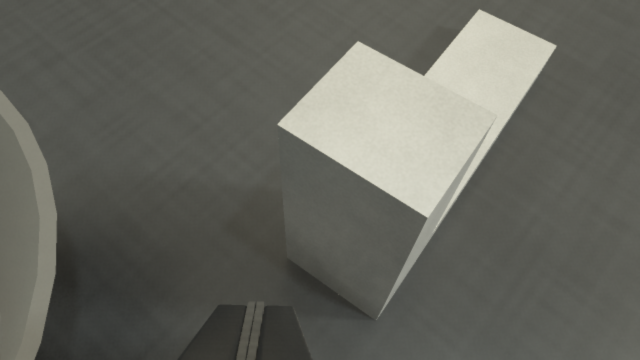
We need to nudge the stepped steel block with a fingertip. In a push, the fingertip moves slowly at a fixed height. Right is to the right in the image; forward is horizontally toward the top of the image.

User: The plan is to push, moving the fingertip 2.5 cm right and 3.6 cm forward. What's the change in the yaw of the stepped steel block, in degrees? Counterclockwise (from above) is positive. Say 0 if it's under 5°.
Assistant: 0

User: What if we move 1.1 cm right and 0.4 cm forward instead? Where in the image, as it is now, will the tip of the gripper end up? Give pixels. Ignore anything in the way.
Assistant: [310, 306]

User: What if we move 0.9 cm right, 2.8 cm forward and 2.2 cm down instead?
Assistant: [302, 243]
